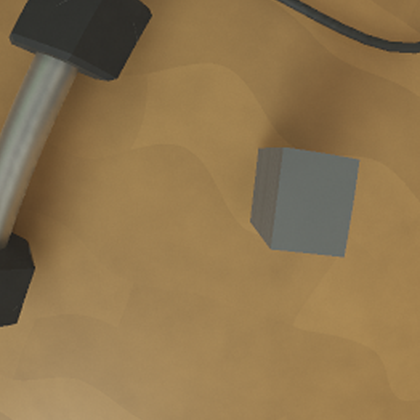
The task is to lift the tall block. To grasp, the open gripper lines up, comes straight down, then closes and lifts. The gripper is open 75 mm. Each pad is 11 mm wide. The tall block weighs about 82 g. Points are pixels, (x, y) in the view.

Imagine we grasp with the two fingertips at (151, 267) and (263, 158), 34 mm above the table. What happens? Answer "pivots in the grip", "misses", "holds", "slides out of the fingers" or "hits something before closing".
hits something before closing
